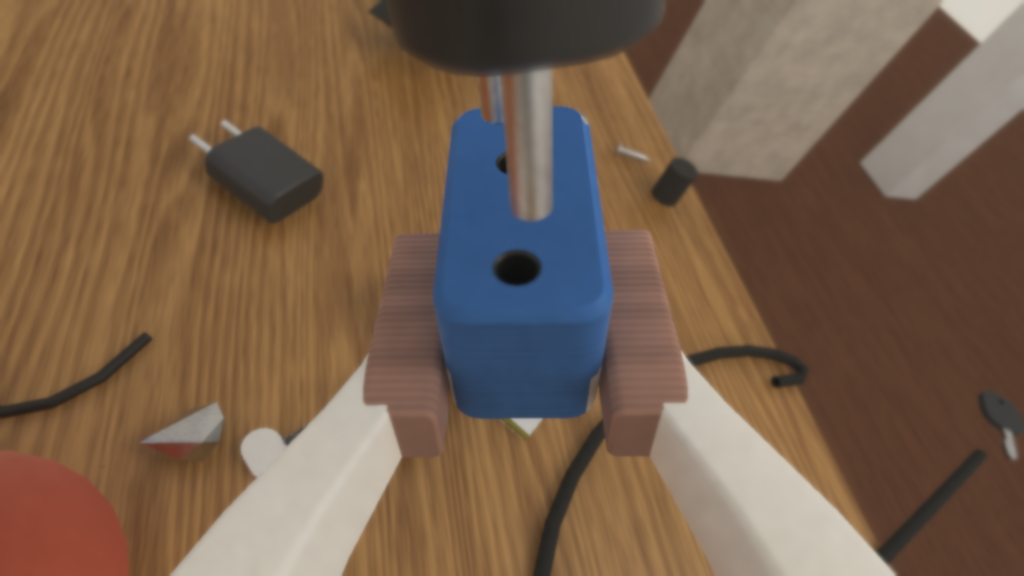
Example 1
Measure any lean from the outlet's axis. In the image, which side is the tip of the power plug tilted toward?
Right
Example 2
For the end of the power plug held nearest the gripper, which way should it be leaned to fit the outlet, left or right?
right
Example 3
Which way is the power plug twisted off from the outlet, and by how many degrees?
Counterclockwise, 11.2°
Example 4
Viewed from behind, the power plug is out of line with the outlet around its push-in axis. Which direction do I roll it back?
Clockwise
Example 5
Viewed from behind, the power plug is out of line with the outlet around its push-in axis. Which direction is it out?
Counterclockwise
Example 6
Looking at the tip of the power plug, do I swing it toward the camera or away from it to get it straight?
Away
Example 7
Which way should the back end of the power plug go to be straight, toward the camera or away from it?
Toward the camera, by 3.4°.
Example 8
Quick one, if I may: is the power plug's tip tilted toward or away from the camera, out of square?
Toward
